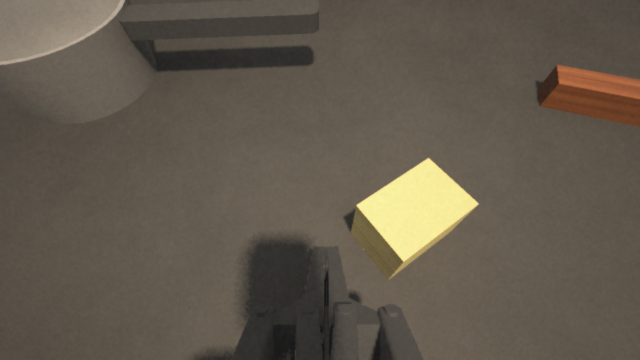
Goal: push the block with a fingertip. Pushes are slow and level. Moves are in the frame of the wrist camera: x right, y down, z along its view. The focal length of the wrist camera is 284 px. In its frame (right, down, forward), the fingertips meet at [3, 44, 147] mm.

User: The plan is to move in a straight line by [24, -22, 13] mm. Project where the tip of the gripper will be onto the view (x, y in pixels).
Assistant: [368, 218]

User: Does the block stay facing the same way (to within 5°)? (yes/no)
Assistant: no
